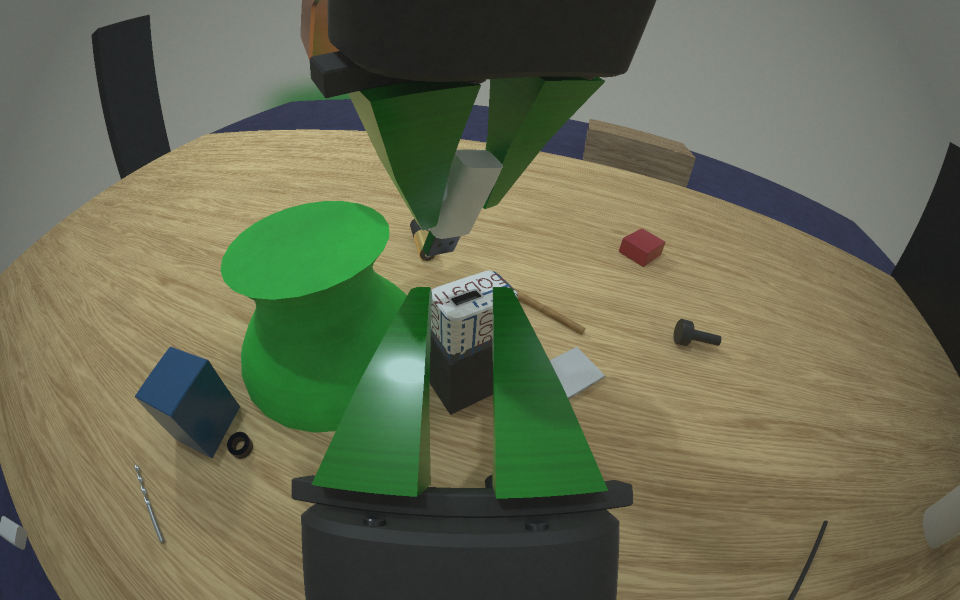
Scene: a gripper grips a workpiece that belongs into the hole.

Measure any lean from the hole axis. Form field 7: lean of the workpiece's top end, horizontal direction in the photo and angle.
Right, 18°
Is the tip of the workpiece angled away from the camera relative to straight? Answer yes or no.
yes
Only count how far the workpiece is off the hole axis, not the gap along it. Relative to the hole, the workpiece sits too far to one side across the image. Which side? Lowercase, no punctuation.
left
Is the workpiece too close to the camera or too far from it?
Too far
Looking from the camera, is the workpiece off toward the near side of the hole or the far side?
Far side
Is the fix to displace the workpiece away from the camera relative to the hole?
No
